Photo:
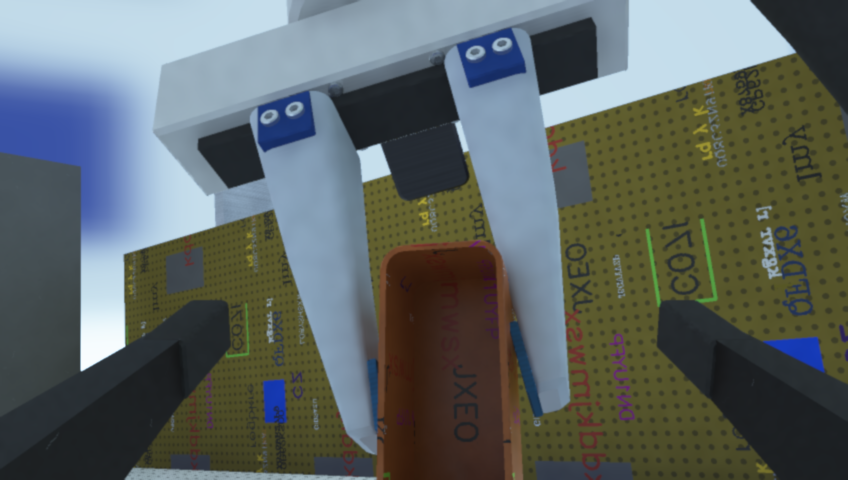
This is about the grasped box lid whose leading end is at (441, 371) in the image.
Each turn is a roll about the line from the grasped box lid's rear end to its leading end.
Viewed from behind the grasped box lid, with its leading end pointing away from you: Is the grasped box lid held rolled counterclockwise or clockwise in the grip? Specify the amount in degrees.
12.7° counterclockwise
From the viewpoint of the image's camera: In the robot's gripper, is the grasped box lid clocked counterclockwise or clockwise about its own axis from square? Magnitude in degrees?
12.7° clockwise
